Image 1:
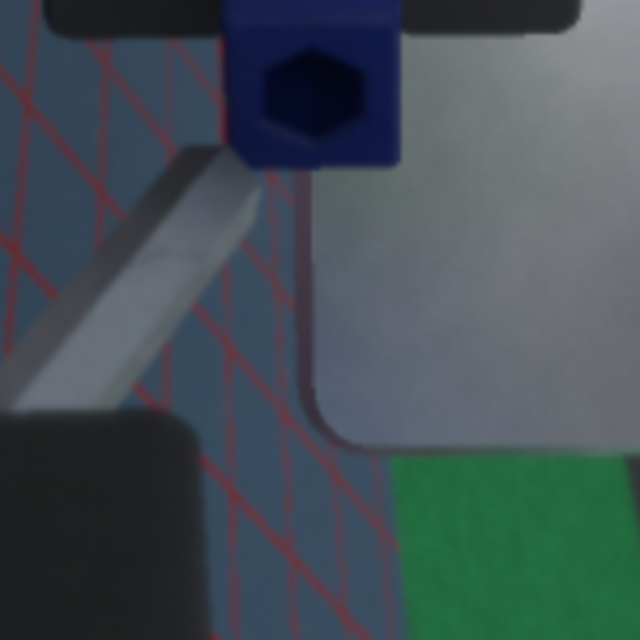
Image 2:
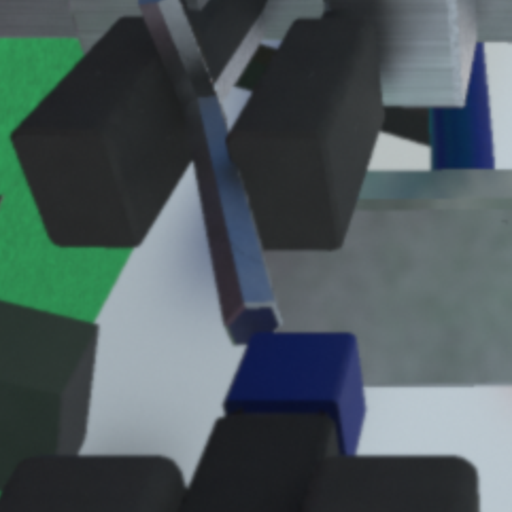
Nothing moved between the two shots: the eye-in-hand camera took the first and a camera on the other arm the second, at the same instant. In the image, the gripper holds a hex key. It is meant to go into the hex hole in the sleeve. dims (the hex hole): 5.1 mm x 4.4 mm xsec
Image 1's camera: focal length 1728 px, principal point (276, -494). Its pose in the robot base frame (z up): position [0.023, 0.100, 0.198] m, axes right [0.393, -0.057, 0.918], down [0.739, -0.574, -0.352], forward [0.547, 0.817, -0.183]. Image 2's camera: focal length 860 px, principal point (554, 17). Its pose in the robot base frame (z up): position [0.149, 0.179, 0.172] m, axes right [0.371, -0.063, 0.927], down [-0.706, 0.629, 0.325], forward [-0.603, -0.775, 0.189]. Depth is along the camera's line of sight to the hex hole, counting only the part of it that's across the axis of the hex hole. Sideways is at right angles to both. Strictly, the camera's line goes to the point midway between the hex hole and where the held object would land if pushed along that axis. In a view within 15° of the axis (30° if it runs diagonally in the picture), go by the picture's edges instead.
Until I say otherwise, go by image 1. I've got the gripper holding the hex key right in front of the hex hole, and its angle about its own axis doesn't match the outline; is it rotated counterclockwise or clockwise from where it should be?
It's rotated 10° clockwise from where it should be.

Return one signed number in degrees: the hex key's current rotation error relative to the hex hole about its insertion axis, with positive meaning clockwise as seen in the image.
10

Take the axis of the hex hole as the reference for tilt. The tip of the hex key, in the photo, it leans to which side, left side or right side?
right

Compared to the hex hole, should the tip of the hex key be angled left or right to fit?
Left.

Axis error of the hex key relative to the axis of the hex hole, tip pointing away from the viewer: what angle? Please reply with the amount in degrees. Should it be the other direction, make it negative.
4

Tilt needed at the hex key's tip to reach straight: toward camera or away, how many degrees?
Toward, 4°

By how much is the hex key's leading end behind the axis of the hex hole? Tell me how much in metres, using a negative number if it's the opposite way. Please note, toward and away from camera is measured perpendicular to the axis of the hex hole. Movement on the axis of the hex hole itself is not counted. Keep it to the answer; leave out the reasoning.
0.004

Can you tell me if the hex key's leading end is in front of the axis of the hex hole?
no

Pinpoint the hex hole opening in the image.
(312, 98)

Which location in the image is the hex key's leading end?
(222, 179)

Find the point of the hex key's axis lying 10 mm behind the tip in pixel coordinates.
(99, 334)

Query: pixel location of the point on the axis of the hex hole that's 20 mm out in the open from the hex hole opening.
(317, 519)

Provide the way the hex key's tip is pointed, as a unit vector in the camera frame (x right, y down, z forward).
[0.45, -0.27, 0.85]

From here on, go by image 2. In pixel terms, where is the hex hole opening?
(311, 370)

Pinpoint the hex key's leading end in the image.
(254, 326)

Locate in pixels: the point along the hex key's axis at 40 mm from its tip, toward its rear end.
(202, 107)

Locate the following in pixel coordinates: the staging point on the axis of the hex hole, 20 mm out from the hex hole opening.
(363, 204)

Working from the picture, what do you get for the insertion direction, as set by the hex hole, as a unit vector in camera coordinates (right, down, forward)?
[0.00, 0.43, -0.90]

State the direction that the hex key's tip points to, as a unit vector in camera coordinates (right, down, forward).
[0.44, 0.32, -0.84]

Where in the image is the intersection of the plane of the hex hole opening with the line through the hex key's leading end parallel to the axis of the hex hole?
(250, 335)

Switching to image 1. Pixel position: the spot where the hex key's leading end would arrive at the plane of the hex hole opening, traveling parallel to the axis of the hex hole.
(222, 165)

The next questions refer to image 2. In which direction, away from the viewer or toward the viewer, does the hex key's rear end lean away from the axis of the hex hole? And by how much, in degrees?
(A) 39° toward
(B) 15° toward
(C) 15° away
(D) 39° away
C

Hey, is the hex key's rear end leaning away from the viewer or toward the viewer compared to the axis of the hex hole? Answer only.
away
